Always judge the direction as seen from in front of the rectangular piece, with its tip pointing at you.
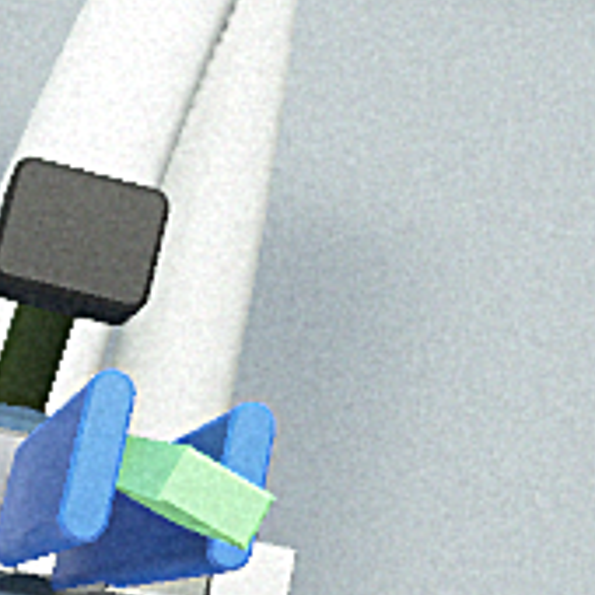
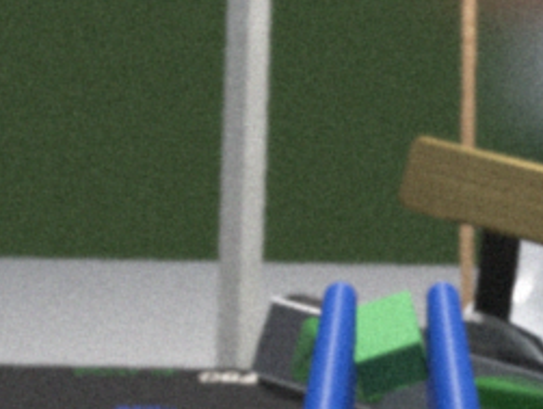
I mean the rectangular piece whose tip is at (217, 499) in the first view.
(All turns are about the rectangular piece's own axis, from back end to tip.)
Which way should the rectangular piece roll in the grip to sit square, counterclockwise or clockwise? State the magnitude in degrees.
17° counterclockwise
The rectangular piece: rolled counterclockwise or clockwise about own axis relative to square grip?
Clockwise
